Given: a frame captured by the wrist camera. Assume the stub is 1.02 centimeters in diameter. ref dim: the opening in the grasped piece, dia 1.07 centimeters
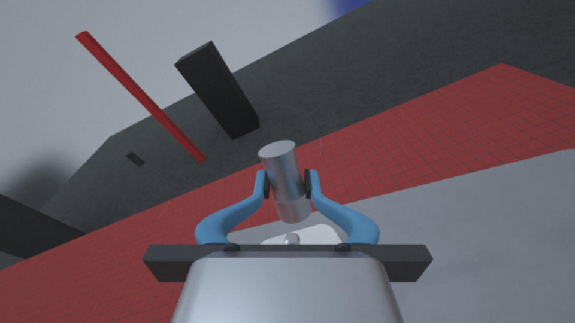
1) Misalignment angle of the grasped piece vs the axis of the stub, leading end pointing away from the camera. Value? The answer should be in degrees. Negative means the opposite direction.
-7
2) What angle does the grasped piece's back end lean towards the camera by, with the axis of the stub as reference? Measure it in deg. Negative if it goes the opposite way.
-7
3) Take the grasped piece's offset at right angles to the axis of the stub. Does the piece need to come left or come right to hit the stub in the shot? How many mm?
Left, 1.5 mm
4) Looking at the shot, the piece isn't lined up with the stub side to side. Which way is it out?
Right
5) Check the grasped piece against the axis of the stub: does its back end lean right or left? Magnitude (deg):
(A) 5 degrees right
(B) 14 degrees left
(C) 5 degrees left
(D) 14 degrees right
B
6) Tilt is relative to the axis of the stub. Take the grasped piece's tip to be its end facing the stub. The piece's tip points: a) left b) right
b
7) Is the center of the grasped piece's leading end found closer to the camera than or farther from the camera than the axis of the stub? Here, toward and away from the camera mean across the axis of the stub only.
Closer
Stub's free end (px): (292, 238)
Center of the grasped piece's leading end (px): (295, 211)
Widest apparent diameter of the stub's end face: 11 px
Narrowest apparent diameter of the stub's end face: 9 px
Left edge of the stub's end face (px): (286, 237)
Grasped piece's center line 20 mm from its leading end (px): (286, 182)
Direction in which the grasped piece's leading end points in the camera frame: [0.24, 0.87, 0.43]
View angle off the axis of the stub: 36 degrees
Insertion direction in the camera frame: [0.00, 0.83, 0.56]
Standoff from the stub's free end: 25.0 mm
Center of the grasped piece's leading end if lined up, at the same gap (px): (292, 210)
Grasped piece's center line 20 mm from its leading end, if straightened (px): (296, 184)
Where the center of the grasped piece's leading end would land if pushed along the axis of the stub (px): (294, 239)
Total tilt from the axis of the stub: 16 degrees
